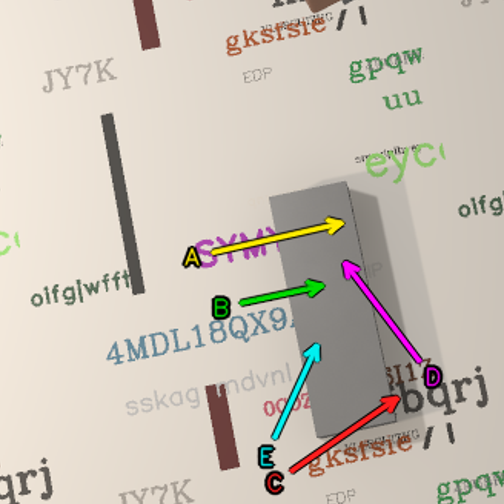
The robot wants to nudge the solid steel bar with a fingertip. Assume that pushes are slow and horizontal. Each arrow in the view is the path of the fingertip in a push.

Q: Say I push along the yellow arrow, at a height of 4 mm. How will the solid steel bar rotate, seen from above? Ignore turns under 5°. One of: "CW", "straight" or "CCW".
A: CW
